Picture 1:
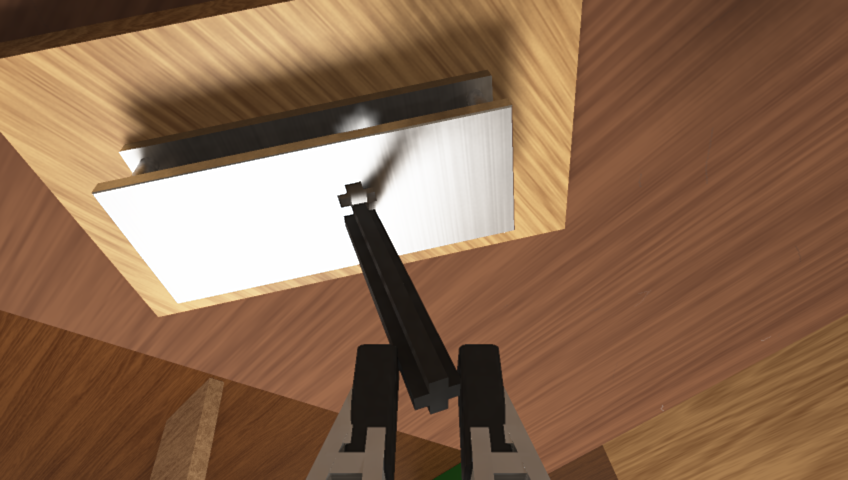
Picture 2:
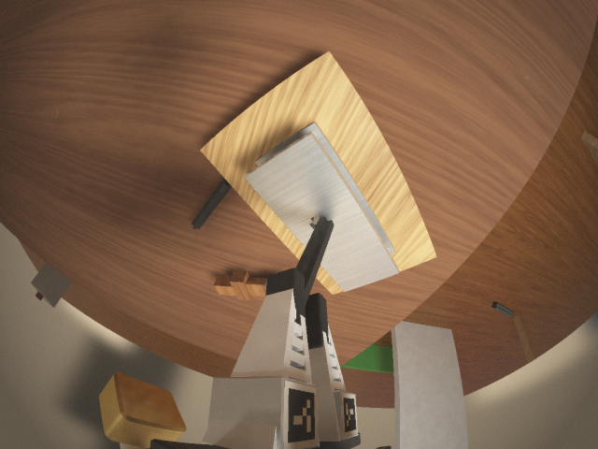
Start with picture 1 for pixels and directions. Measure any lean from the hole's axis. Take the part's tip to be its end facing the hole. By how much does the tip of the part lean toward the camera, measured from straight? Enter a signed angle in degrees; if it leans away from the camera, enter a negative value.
-5°
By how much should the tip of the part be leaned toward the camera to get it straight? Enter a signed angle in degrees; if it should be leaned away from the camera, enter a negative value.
5°
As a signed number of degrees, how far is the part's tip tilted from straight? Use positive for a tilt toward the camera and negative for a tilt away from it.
-5°
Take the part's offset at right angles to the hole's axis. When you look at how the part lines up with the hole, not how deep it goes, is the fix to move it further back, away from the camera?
No
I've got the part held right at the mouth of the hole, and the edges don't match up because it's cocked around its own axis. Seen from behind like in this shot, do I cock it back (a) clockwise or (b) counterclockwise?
b
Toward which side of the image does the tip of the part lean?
Left
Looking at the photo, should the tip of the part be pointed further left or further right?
It should be pointed further right.
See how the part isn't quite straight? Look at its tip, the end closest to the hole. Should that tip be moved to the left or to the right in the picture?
Right
